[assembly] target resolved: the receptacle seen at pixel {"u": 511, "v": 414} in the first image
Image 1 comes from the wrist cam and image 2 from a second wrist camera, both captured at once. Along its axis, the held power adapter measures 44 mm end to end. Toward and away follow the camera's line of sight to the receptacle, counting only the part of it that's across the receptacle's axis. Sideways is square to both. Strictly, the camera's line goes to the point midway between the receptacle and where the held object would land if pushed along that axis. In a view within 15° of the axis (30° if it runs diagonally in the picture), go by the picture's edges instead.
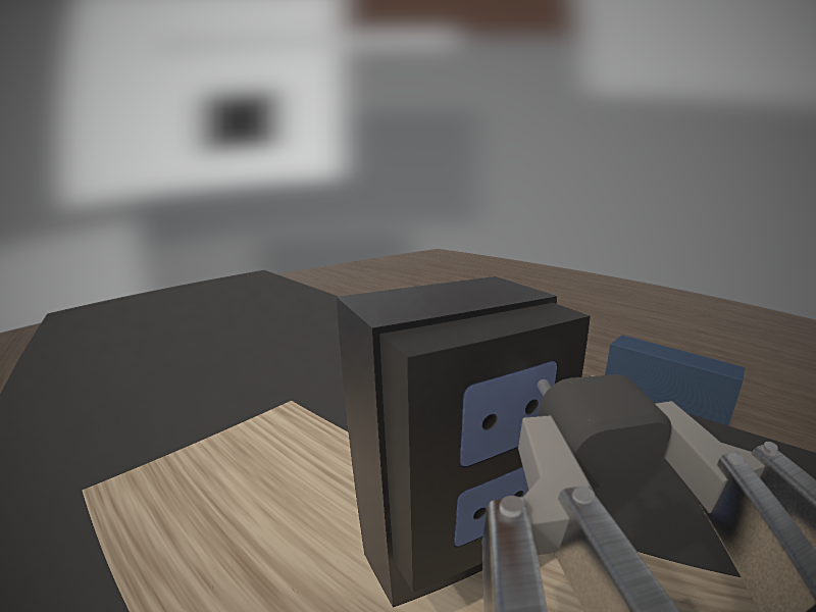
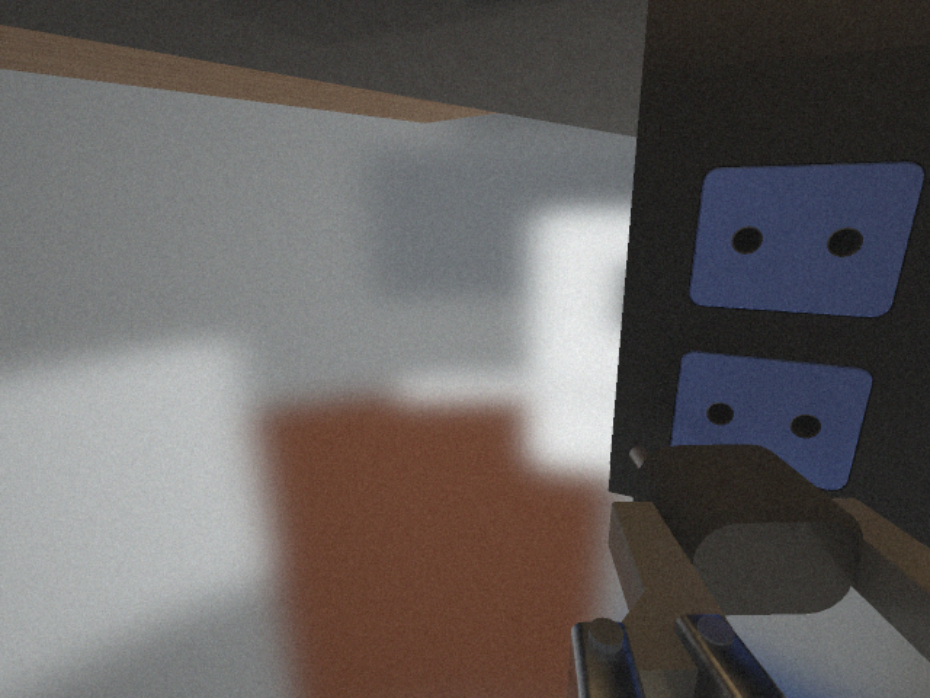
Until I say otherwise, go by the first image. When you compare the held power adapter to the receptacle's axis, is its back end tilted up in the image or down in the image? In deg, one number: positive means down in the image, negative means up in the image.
16

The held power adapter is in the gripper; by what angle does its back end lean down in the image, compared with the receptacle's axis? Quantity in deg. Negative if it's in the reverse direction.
16

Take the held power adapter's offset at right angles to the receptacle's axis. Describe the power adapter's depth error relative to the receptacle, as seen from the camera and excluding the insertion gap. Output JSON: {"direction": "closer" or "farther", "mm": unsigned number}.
{"direction": "farther", "mm": 9.5}

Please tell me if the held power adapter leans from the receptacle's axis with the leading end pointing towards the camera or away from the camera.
Away

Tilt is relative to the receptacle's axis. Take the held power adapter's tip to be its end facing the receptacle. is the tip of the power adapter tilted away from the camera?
yes
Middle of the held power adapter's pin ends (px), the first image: (567, 382)
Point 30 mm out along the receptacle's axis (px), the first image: (571, 457)
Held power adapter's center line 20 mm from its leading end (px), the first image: (588, 411)
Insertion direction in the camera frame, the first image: [-0.43, -0.24, 0.87]
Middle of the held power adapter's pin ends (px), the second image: (672, 451)
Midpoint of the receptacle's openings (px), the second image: (761, 419)
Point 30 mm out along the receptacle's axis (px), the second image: (778, 480)
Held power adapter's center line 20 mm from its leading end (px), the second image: (709, 494)
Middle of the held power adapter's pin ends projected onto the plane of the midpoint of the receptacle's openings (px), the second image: (673, 441)
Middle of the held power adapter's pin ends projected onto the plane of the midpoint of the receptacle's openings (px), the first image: (555, 375)

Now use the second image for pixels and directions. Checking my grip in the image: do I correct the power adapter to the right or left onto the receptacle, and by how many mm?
Right, 21.2 mm

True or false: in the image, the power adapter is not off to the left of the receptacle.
False
